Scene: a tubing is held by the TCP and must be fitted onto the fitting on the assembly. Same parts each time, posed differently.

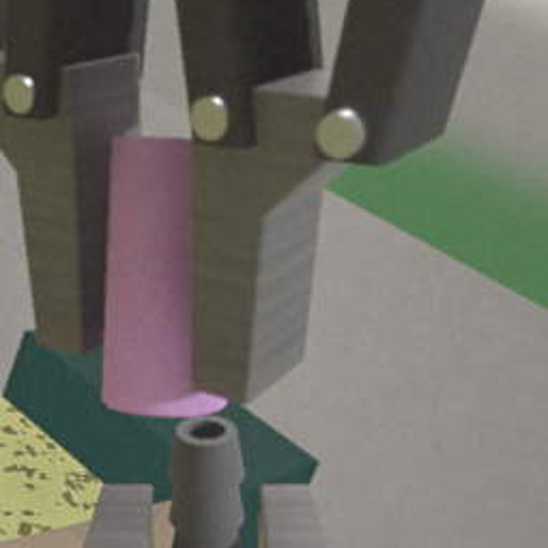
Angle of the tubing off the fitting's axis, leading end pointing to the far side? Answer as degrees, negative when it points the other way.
-14

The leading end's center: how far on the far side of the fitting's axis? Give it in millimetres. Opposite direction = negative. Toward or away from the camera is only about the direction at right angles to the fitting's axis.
-8.6
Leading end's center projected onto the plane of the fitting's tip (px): [165, 462]
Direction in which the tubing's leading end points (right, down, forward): [-0.04, 1.00, 0.06]

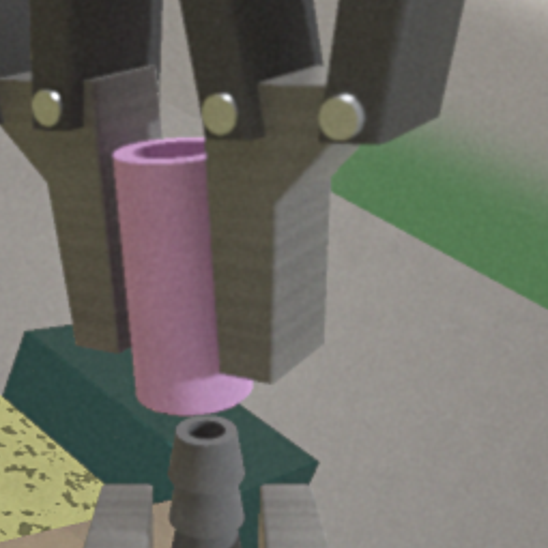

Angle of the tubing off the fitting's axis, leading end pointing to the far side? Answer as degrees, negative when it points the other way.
-2

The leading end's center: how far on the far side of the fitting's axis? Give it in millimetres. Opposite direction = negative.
-0.1
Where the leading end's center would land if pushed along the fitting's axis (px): [194, 430]
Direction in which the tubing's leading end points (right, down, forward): [0.07, 0.96, 0.28]

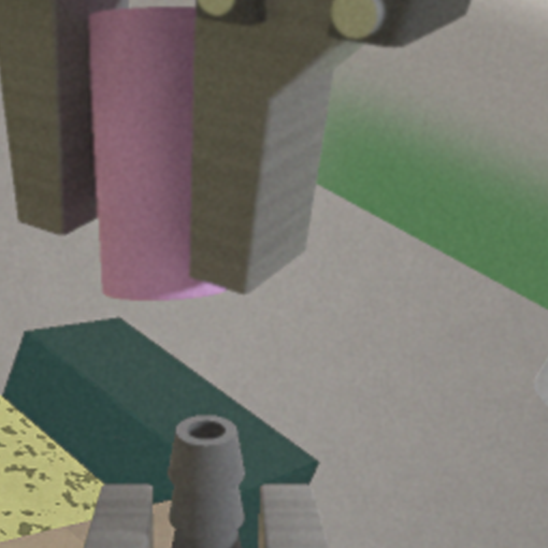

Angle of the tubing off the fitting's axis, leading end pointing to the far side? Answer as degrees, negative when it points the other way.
-12

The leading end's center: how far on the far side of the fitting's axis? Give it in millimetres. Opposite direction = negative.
-8.2
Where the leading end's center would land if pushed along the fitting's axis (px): [168, 460]
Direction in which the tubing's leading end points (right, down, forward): [0.04, 0.99, 0.10]

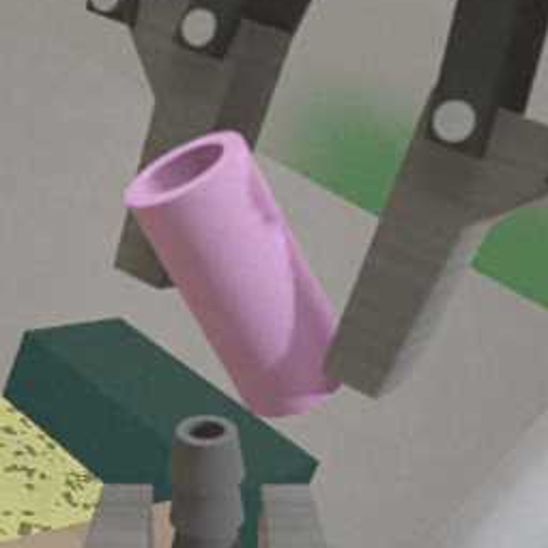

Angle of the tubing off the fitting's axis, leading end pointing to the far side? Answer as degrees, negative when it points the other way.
9

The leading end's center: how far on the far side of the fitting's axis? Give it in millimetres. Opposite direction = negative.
-2.4
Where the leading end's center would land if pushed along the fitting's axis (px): [296, 440]
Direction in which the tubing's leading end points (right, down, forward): [0.45, 0.81, 0.38]

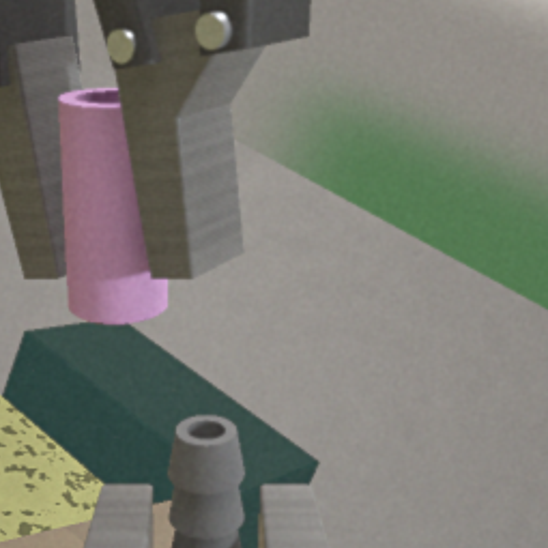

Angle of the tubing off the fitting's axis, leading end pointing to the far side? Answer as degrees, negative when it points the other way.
0

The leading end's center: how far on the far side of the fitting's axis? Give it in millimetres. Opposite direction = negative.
26.0
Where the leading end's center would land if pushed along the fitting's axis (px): [119, 354]
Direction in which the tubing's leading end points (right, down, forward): [0.00, 0.95, 0.31]

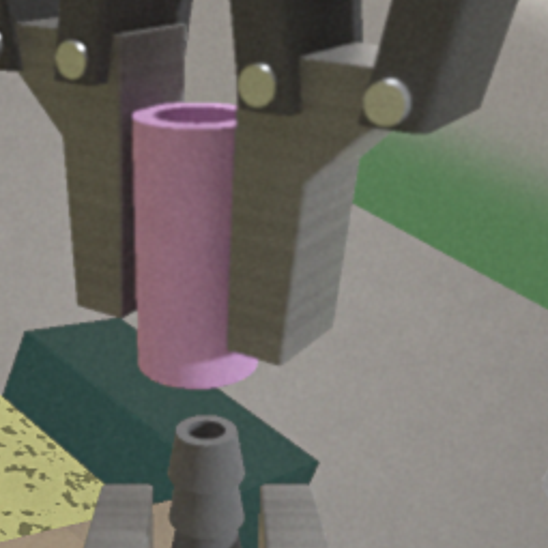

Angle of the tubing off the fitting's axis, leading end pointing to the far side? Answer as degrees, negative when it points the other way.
0

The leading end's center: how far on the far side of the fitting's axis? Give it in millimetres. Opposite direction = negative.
-2.0
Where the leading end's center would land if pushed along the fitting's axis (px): [198, 437]
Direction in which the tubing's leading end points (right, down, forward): [0.00, 0.95, 0.31]

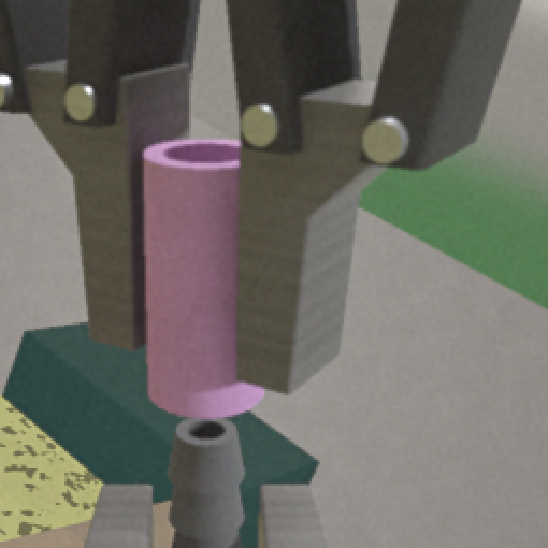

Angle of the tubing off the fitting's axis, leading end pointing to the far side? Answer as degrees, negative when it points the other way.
0

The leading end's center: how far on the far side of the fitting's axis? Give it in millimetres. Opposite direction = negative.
0.0
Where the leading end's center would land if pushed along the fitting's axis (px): [206, 429]
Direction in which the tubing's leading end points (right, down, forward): [0.00, 0.95, 0.31]

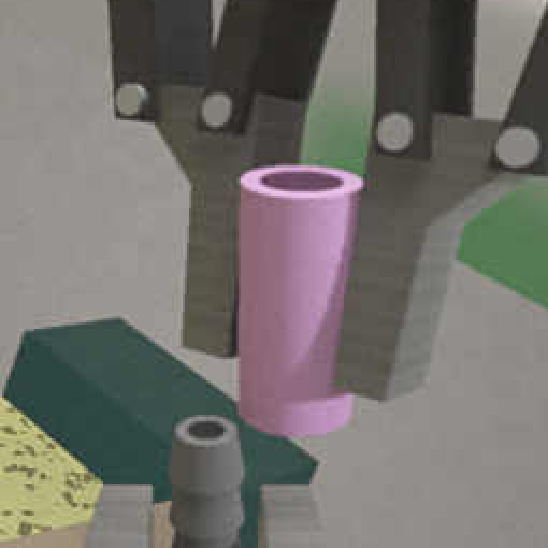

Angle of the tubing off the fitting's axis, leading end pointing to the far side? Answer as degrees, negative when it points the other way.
0

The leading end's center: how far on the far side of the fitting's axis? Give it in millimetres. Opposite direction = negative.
3.8
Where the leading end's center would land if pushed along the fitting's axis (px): [293, 419]
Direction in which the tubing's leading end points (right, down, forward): [0.00, 0.95, 0.31]
